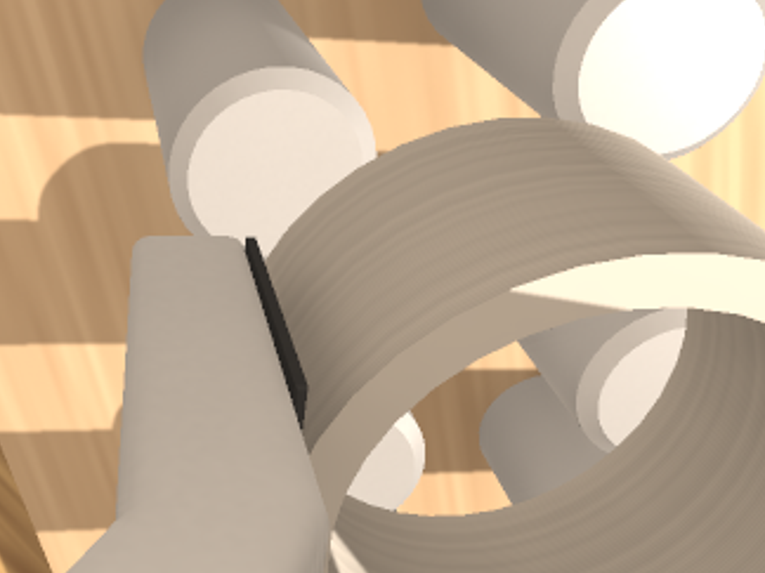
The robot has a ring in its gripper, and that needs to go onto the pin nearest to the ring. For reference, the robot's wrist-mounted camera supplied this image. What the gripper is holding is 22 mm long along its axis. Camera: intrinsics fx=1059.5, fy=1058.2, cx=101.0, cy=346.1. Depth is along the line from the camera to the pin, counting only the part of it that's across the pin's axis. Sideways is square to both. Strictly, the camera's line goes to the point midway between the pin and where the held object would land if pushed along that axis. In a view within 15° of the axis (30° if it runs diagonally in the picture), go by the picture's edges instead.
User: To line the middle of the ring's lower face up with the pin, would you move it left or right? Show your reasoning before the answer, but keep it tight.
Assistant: Leading end at (476, 354), pin at (275, 176)
Gap along the axis ≈ 44.4 mm
Pushed straight on, it lands at (346, 156)
Its miss has a component of 72.2 px right
Scale that way ≈ 9.08 px/mm
Offset = 72.2 / 9.08 = 8.0 mm
So: left
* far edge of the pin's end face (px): (313, 243)
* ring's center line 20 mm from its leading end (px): (583, 523)
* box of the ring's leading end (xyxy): [231, 117, 728, 543]
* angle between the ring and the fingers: 0°
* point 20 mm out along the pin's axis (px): (308, 249)
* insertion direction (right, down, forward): [-0.02, -0.50, 0.87]
